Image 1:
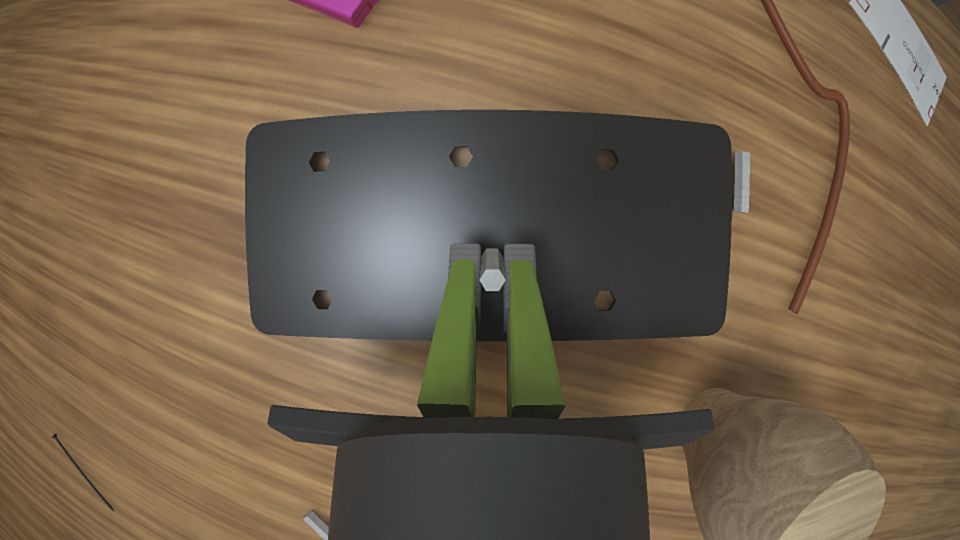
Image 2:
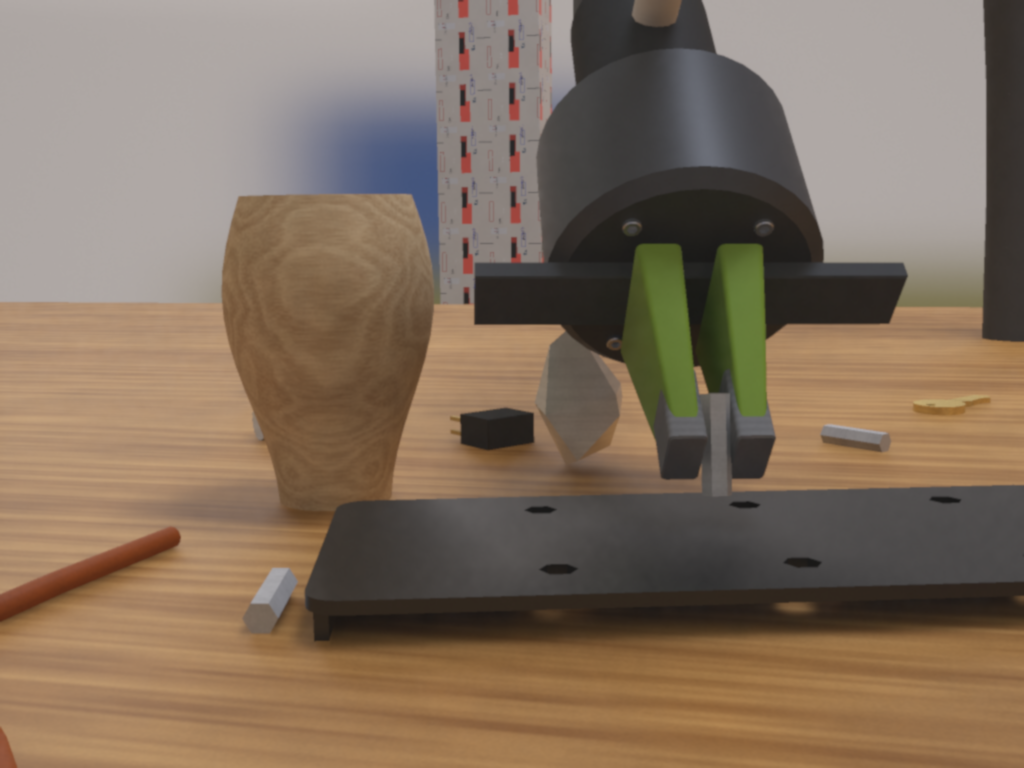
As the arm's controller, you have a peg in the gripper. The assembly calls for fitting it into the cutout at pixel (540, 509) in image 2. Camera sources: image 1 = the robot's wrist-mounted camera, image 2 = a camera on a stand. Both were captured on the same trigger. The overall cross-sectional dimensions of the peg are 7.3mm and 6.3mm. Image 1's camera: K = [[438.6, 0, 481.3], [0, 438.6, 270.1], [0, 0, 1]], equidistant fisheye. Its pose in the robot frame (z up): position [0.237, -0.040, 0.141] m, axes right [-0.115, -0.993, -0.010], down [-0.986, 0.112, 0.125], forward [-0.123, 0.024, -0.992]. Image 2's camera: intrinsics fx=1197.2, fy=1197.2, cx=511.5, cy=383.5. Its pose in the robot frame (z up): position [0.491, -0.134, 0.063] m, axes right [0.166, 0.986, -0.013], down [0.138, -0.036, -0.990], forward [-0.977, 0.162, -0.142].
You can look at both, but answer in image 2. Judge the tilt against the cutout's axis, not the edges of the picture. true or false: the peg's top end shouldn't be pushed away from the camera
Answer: true
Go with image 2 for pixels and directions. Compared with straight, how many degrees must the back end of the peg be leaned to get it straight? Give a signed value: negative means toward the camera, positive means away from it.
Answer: -10°
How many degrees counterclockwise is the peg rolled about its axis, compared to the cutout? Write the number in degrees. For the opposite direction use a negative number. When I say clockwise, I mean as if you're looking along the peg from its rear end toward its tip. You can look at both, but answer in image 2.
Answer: 0
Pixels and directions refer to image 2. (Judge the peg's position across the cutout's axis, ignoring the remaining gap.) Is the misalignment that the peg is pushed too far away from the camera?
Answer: No
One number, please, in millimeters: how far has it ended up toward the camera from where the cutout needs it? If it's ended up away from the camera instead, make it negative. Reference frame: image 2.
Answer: +10.1 mm
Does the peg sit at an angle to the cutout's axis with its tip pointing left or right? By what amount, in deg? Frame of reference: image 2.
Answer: right, 1°
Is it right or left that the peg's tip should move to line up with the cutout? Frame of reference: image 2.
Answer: left
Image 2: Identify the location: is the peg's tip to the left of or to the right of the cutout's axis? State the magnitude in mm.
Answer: right, 43.0 mm
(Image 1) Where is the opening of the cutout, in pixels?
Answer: (605, 301)
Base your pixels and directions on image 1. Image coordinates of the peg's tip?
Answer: (491, 257)
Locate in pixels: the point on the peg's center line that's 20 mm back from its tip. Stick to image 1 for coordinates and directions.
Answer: (492, 275)
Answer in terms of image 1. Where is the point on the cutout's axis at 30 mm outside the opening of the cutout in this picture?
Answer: (631, 320)
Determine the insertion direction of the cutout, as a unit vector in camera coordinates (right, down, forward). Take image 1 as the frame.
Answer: [0.01, -0.13, 0.99]
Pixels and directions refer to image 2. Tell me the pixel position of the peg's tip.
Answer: (717, 495)
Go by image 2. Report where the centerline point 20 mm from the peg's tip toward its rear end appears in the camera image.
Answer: (715, 411)
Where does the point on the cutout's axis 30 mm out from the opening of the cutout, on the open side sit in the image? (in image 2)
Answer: (539, 391)
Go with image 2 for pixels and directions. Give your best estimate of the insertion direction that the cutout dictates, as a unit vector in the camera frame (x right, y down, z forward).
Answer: [0.01, 0.99, 0.14]
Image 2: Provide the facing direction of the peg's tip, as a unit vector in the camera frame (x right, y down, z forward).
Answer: [0.02, 1.00, -0.02]
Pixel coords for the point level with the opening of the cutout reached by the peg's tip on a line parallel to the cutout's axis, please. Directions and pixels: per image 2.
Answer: (716, 522)
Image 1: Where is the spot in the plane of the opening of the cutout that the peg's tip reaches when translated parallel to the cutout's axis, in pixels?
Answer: (491, 255)
